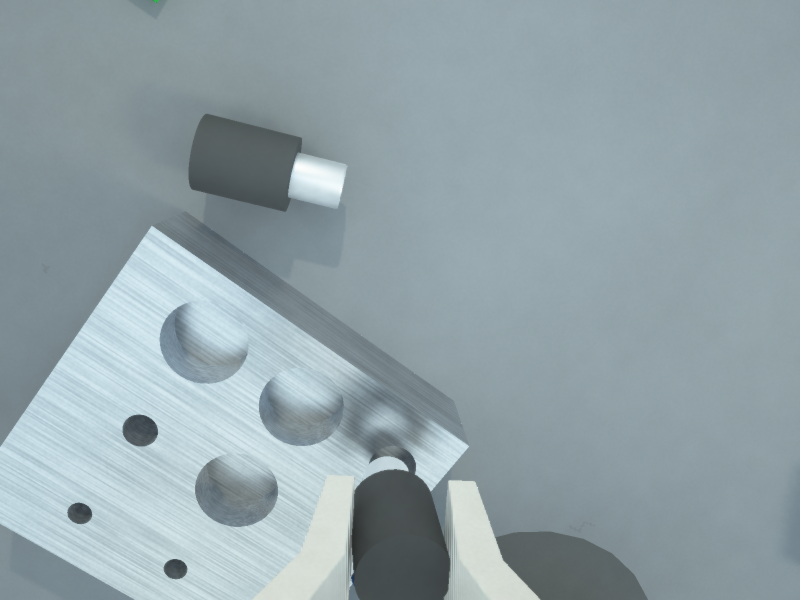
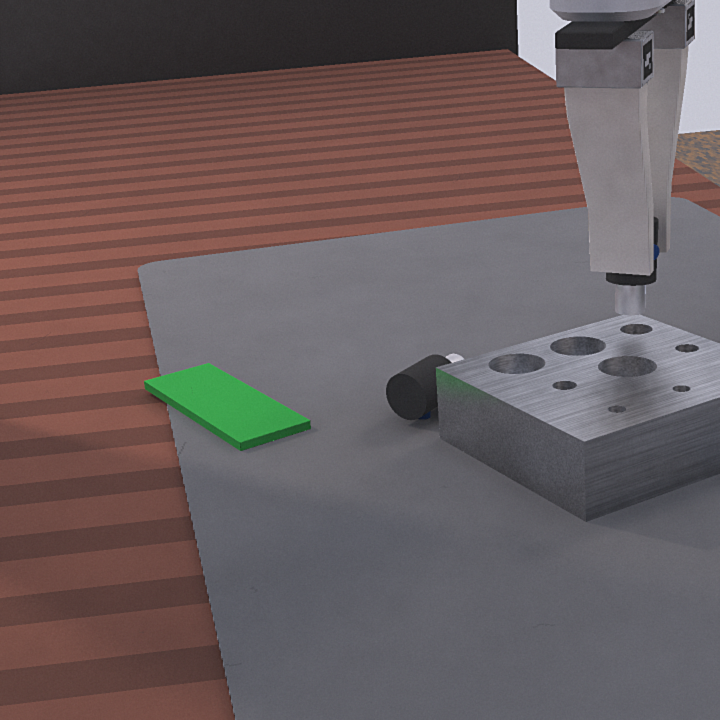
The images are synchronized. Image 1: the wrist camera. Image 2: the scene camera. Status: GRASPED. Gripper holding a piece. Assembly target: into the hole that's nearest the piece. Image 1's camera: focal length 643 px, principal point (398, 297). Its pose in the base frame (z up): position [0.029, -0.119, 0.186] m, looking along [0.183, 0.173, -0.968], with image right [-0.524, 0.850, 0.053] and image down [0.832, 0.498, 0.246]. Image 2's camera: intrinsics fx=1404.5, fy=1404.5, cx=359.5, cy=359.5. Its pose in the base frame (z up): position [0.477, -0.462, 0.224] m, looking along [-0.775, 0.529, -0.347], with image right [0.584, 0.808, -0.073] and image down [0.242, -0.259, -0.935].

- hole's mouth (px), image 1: (392, 468)
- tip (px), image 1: (385, 476)
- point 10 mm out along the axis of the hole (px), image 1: (393, 487)
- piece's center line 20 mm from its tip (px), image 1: (394, 523)
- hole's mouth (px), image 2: (636, 329)
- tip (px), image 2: (629, 311)
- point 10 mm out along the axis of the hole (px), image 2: (636, 305)
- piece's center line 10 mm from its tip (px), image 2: (630, 287)
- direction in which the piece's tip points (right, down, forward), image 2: [0.03, 0.95, 0.30]
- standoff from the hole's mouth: 8.1 mm
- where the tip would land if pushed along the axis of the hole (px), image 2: (630, 330)
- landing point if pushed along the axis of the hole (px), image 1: (384, 460)
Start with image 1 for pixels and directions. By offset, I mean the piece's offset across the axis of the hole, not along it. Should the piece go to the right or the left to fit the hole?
It should go to the right.
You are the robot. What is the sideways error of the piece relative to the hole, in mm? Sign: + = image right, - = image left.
-1.8 mm
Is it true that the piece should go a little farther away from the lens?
Yes
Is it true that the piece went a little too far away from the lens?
No
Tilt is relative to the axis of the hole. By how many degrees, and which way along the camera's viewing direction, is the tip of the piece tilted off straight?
2° toward the camera
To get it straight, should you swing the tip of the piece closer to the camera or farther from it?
farther
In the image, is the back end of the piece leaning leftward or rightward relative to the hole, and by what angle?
Rightward, 3°
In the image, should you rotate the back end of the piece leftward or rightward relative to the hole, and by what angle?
Leftward, 3°
